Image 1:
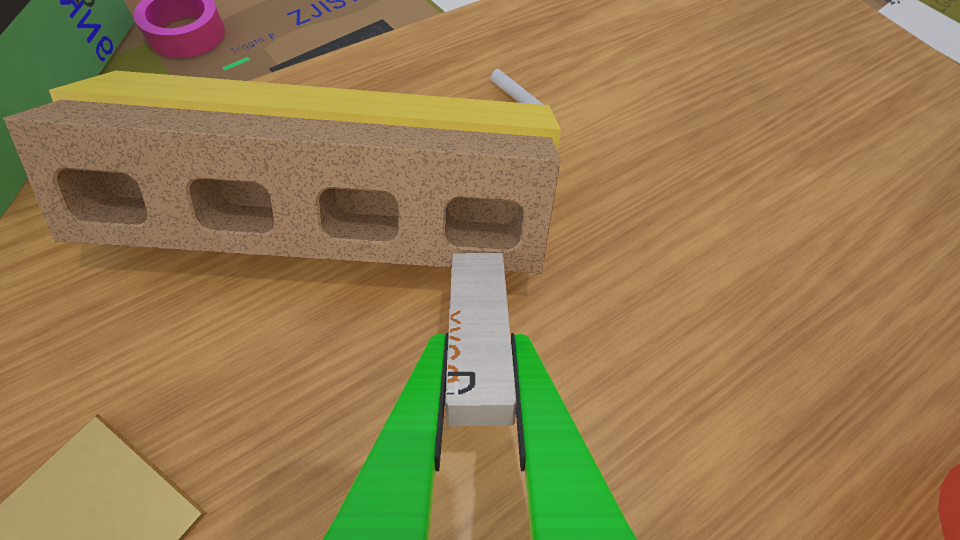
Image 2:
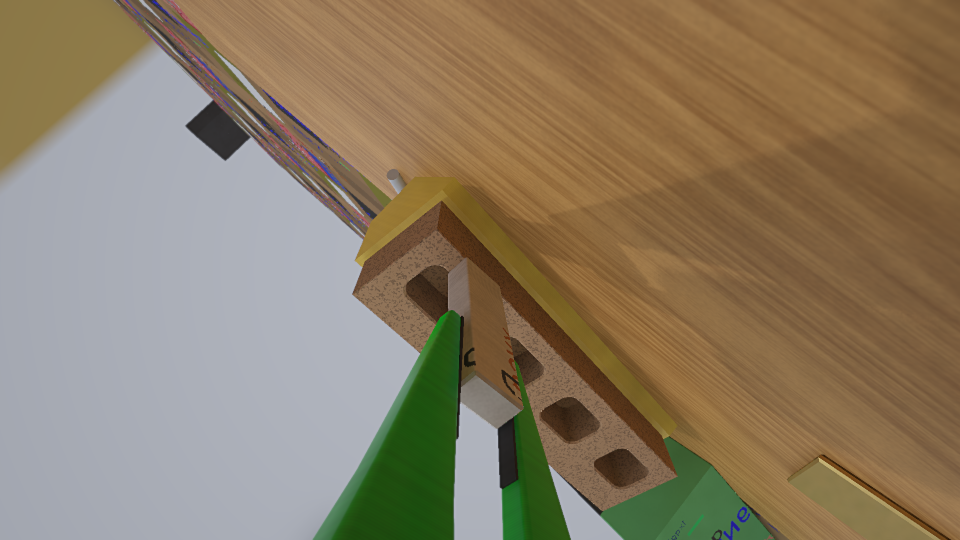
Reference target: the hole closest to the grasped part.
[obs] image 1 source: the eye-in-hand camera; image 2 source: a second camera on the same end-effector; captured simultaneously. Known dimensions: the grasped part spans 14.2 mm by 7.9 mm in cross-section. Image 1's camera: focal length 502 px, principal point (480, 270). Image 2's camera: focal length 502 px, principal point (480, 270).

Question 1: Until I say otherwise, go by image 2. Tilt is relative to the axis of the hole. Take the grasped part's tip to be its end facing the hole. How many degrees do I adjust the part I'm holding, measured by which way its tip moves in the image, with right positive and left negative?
3°
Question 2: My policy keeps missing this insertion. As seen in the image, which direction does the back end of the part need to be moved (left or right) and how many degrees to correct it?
Left, 3 degrees
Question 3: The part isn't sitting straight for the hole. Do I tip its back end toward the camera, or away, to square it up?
Away
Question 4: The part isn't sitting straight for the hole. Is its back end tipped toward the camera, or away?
Toward
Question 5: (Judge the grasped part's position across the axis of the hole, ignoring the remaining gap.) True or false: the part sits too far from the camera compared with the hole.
False
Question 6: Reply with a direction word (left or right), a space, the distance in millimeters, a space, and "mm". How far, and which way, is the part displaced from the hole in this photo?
right 9.0 mm
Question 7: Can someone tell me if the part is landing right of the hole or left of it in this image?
It's landing right of it.
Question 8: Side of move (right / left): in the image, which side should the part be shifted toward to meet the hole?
Left
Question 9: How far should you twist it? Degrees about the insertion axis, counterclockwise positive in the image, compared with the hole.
-4
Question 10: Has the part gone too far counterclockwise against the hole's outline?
Yes
